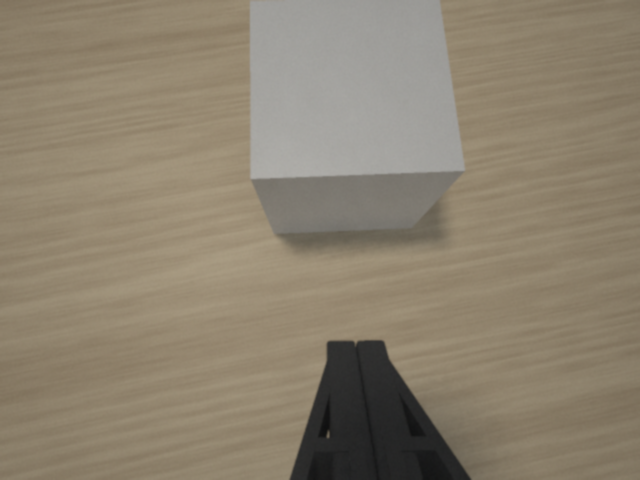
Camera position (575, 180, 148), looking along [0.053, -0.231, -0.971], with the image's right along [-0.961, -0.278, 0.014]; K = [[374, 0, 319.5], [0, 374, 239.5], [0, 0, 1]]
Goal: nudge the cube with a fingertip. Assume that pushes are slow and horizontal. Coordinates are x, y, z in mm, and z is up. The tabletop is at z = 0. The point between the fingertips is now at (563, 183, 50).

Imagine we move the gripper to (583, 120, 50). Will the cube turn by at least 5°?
No.

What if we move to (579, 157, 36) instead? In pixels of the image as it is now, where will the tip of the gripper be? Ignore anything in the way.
(322, 251)
